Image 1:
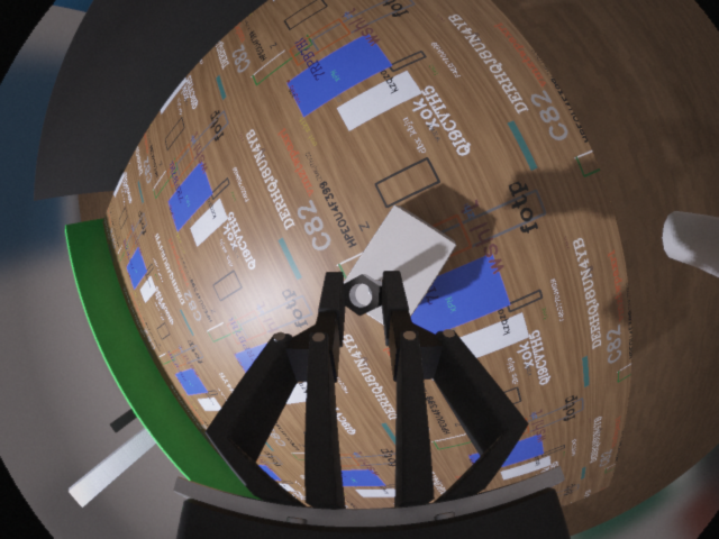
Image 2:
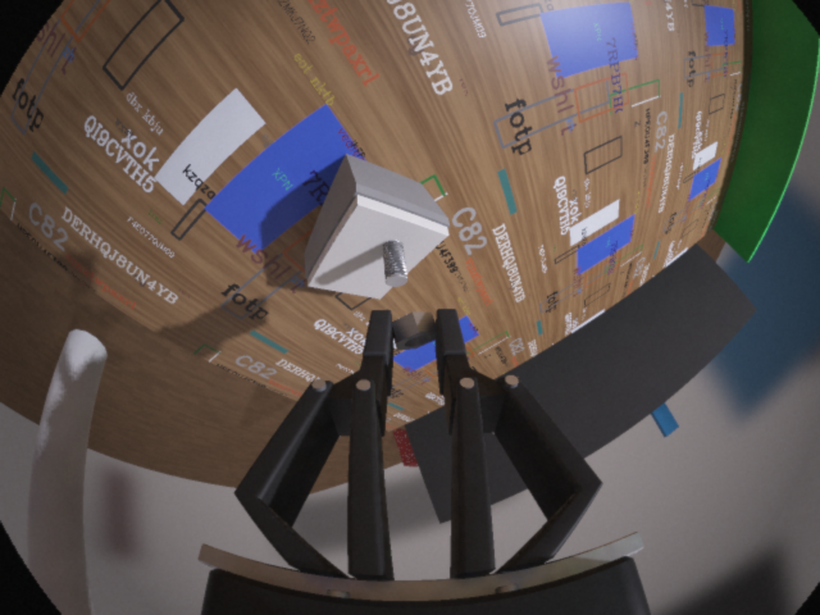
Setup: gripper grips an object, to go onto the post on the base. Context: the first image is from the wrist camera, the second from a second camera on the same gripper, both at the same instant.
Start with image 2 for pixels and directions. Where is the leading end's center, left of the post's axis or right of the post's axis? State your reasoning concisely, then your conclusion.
Leading end at (410, 321), post at (396, 281)
Gap along the axis ≈ 24.1 mm
Pushed straight on, it lands at (404, 278)
Its miss has a component of 8.7 px right
Scale that way ≈ 1.95 px/mm
Offset = 8.7 / 1.95 = 4.5 mm
Final answer: right
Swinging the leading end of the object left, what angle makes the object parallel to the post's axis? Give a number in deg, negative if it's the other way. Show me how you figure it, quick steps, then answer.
Leading end at (410, 321)
10 mm back along its center line: (417, 340)
If it were straight, that would be at (413, 341)
The difference has a component of 3.7 px right
At about 2.17 px/mm, that's 3.7 / 2.17 = 1.7 mm
Its back end leans asin(1.7 / 10) = 10° that way, so its leading end points left
Final answer: -10
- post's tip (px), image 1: (376, 288)
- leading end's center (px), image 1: (365, 294)
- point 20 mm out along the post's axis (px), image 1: (374, 289)
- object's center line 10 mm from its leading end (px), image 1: (360, 295)
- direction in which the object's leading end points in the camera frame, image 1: [0.24, 0.03, 0.97]
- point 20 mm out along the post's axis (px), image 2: (400, 316)
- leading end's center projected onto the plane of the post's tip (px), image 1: (369, 292)
